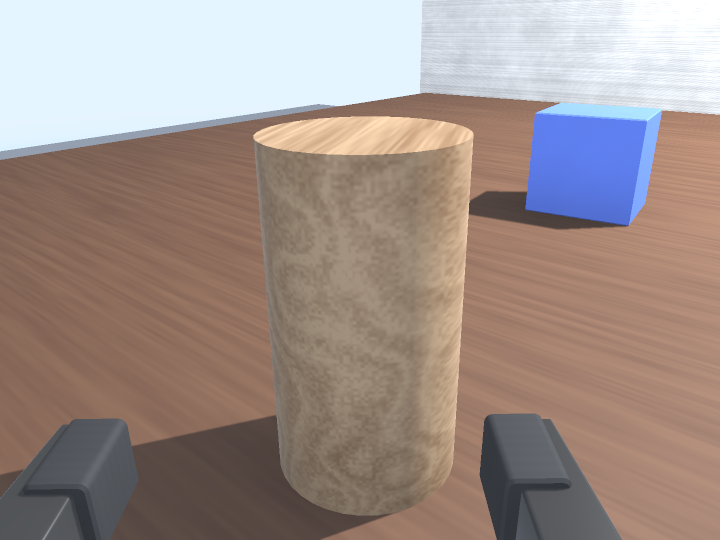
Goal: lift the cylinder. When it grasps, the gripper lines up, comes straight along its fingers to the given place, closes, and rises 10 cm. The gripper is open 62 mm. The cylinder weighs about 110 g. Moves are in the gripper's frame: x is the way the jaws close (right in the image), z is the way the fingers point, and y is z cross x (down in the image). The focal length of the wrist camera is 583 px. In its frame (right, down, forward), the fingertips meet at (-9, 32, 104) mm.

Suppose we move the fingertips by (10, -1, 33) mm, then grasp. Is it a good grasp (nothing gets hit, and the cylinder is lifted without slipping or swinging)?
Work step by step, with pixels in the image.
Open fingertips: (229, 348) and (499, 345)
Their height above the table: 48 mm
Way in: clear.
The fingers overlap it by 4 mm from their tips.
They only catch its edge, so the first finger pushes it aside.
Answer: No.

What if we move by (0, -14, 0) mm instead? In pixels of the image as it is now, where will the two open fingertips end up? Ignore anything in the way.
(119, 384) and (486, 379)

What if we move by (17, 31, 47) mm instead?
(274, 426) and (501, 423)

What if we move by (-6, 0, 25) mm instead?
(147, 373) and (431, 370)

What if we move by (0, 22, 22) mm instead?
(184, 464) and (455, 461)

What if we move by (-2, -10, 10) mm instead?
(133, 374) and (464, 369)
